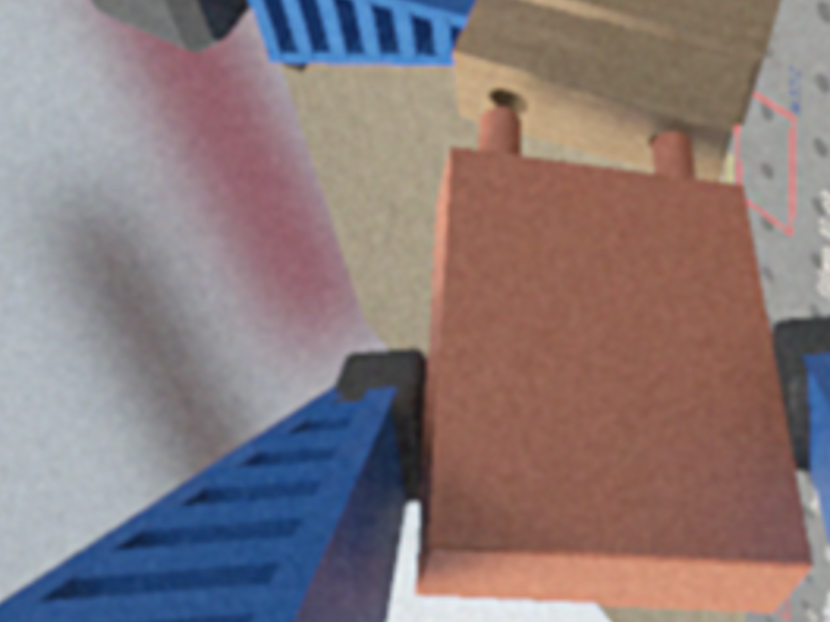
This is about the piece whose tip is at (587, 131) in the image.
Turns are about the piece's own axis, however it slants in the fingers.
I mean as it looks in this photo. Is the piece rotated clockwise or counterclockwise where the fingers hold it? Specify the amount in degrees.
Clockwise, 17 degrees
